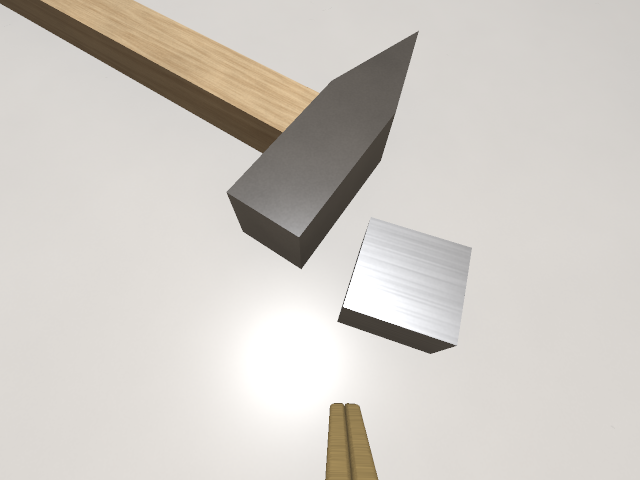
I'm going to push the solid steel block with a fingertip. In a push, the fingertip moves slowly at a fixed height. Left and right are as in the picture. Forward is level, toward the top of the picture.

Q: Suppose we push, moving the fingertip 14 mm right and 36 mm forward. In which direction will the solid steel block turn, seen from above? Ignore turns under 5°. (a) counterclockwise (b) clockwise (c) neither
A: b

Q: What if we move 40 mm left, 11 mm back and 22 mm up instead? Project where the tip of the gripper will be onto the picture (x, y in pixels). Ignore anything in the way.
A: (168, 477)
